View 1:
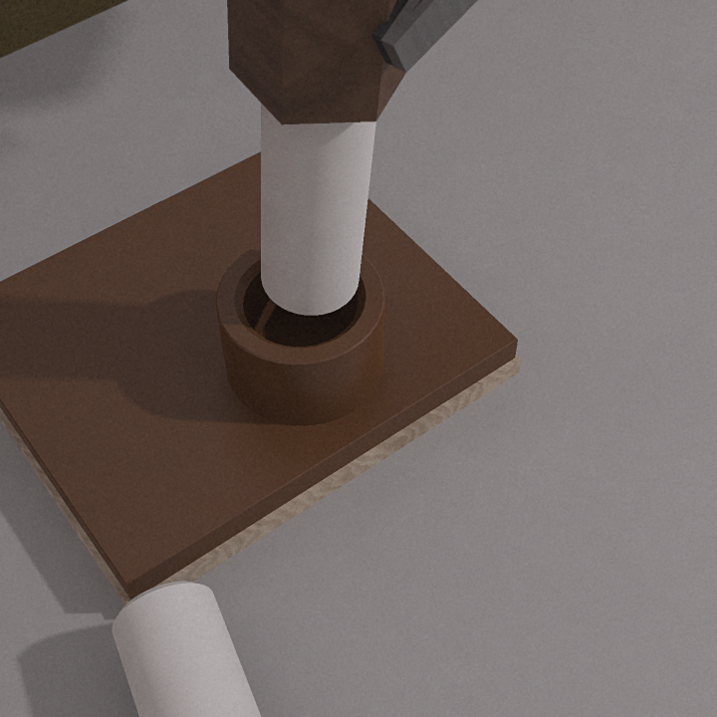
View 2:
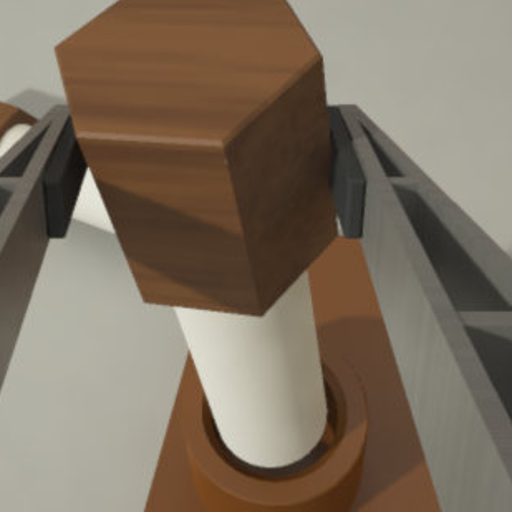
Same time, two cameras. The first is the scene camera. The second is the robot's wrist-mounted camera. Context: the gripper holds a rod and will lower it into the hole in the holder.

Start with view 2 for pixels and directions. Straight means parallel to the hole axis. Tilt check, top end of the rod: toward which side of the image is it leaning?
Left
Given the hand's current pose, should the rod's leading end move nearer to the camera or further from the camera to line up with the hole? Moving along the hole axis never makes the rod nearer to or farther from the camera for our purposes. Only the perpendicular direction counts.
Further
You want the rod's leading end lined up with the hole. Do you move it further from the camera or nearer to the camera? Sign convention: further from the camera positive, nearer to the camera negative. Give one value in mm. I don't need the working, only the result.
3
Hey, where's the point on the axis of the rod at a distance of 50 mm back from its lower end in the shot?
(241, 291)
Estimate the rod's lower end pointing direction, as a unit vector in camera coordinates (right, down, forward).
[0.16, 0.69, 0.70]
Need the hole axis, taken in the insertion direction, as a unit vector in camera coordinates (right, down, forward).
[0.07, 0.71, 0.71]
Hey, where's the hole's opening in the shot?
(274, 408)
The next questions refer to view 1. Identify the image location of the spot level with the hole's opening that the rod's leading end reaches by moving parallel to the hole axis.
(310, 289)
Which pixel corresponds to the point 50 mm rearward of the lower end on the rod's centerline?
(317, 136)
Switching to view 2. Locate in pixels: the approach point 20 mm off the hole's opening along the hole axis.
(272, 364)
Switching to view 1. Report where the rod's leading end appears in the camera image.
(309, 280)
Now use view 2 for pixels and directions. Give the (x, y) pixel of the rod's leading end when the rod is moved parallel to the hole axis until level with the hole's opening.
(272, 422)
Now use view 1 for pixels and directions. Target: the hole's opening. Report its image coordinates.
(300, 296)
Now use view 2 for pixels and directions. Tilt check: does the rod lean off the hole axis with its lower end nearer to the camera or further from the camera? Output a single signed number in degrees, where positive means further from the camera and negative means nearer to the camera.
0.5
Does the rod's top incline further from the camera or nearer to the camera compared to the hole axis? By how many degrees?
Nearer, 0.5 degrees
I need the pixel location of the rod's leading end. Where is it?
(272, 415)
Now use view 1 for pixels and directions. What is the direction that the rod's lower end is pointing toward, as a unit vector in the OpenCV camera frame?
[-0.07, 0.56, 0.82]
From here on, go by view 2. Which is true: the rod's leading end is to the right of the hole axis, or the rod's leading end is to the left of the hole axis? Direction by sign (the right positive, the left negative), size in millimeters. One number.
0
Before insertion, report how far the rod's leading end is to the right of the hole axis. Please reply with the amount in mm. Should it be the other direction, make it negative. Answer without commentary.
0
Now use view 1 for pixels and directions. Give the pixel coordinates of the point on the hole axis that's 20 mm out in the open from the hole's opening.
(296, 241)
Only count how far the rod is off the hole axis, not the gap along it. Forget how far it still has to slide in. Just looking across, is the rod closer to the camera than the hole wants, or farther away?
farther away
